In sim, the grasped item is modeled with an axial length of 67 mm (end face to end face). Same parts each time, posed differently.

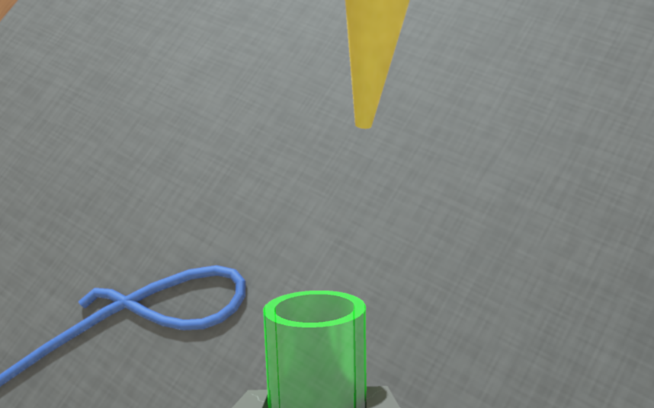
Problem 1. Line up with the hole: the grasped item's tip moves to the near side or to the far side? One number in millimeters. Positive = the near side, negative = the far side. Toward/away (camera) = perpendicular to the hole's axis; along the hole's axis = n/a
0.5
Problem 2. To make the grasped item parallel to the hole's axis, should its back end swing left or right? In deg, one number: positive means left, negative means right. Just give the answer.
6
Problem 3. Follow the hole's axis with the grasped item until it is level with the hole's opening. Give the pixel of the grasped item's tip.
(365, 305)

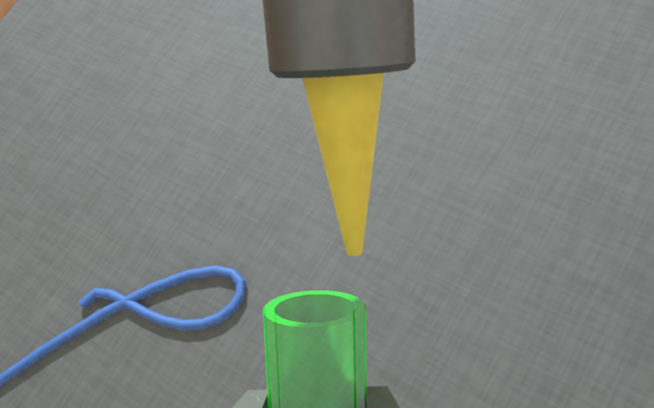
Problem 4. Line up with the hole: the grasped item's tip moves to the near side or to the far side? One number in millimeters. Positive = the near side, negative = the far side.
2.3
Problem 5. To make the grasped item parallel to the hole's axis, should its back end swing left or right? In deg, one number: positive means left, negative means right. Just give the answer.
-3
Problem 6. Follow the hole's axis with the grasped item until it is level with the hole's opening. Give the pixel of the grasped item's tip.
(355, 301)

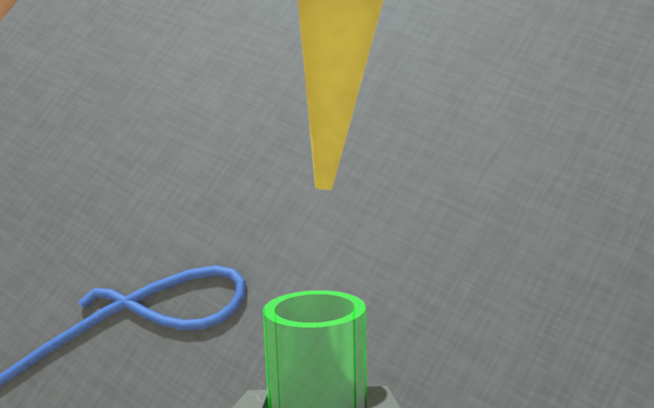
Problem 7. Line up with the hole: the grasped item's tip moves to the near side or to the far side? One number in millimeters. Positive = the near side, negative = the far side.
-5.0
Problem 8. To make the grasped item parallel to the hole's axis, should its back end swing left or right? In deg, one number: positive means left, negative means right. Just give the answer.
6
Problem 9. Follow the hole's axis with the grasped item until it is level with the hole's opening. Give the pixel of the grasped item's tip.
(327, 319)

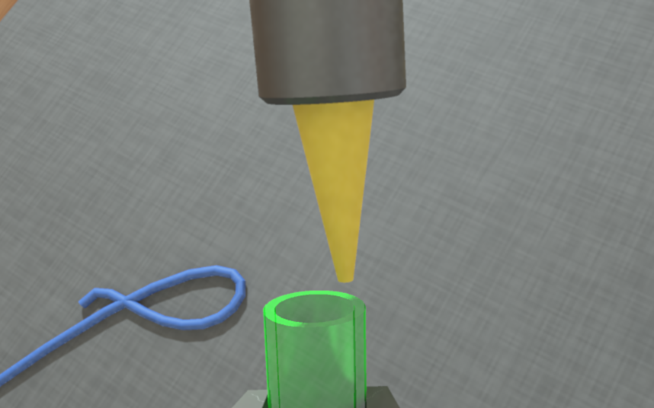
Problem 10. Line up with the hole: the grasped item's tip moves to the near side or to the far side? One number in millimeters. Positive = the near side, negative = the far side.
0.1
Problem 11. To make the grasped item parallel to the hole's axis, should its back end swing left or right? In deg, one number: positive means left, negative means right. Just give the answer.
-3
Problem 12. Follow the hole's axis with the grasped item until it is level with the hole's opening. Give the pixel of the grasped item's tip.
(346, 306)

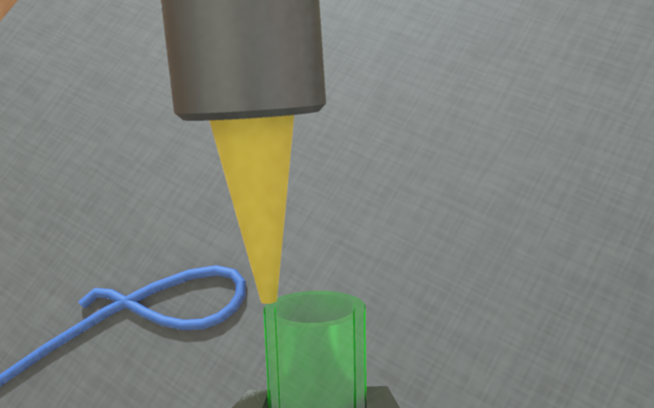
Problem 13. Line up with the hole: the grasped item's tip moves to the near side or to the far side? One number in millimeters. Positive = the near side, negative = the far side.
-2.3
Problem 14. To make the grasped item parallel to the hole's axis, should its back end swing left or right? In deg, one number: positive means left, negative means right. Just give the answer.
-2
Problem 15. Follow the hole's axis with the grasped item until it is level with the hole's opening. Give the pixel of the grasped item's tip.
(269, 315)

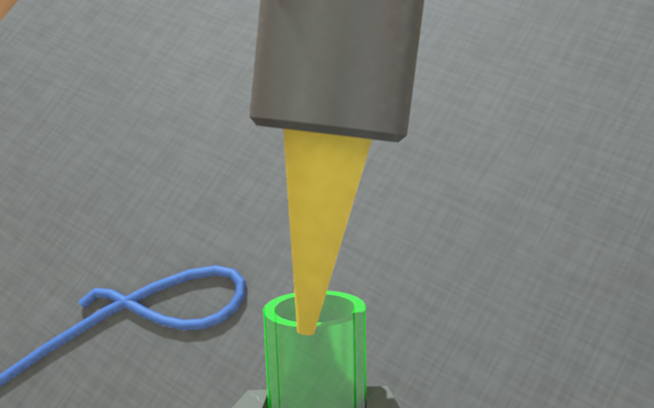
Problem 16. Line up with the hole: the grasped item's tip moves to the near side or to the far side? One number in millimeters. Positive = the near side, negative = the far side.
-10.2
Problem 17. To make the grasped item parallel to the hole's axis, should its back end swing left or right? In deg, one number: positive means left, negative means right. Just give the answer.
8
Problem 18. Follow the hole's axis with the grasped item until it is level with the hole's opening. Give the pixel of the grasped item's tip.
(305, 334)

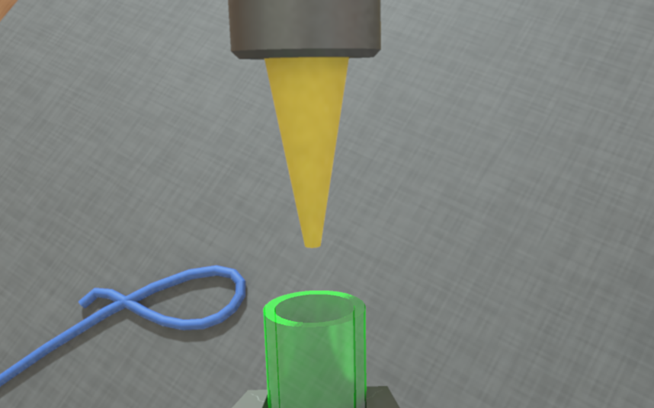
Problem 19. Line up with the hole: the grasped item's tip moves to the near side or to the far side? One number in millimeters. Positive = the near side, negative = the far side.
0.0
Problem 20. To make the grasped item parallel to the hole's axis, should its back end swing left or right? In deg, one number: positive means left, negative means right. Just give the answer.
0
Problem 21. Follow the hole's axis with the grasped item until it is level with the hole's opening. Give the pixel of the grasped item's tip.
(314, 307)
